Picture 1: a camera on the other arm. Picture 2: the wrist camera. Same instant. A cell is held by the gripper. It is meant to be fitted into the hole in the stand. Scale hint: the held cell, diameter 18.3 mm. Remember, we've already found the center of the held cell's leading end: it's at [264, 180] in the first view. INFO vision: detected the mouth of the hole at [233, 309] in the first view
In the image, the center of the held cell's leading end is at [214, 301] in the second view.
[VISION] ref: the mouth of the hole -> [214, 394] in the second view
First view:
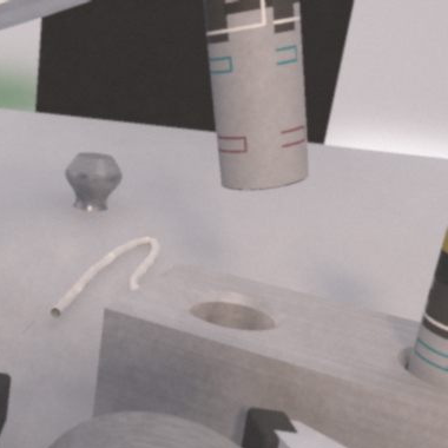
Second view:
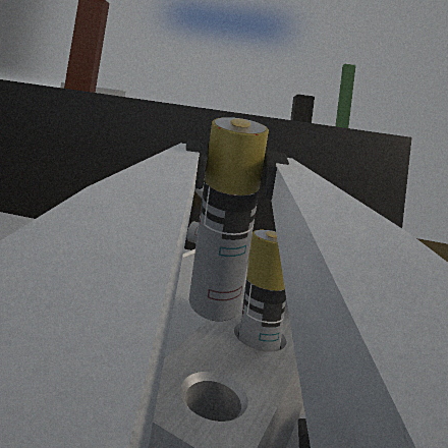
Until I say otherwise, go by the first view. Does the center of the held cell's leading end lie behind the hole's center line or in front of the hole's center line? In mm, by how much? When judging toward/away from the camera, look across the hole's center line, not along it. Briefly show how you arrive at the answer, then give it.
The first view: tip at [264, 180], hole at [233, 309]
The second view: tip at [214, 301], hole at [214, 394]
Let g be the gap along the axis, d the offset away from the first view's camera, and s the offset to the right in the first view
s ≈ 1.6 mm
In the first view it looks 28.6 mm out along the axis: 0.94 g + 0.35 d = 28.6
In the second view it looks -4.1 mm across the axis (right is positive): -0.99 d + 0.11 s = -4.1
Solving: g = 28.8 mm, d = 4.3 mm
Answer: 4.3 mm behind

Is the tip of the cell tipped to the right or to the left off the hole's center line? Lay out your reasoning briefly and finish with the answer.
Tip at [264, 180]
30 mm back along its center line: [253, 36]
If it were straight, that would be at [291, 34]
The difference has a component of 37.1 px to the left
At about 5.07 px/mm, that's 37.1 / 5.07 = 7.3 mm
Its top leans asin(7.3 / 30) = 14° that way, so its tip points to the right
Answer: Right
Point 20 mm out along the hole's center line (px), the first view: [248, 224]
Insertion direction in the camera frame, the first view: [-0.08, 0.94, 0.34]
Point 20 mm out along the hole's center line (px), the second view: [222, 333]
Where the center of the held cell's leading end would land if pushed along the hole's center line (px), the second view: [203, 387]
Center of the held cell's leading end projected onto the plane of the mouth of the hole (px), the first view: [241, 304]

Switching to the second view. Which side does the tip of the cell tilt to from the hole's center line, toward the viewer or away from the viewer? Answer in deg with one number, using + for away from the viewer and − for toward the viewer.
14

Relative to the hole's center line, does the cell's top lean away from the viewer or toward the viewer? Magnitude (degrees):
14 degrees toward
